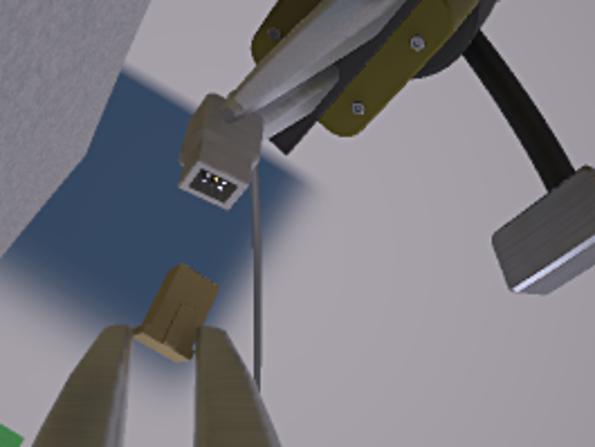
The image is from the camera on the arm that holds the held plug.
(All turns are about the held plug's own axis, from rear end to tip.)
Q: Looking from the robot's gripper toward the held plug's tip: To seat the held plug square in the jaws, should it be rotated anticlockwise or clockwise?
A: Anticlockwise
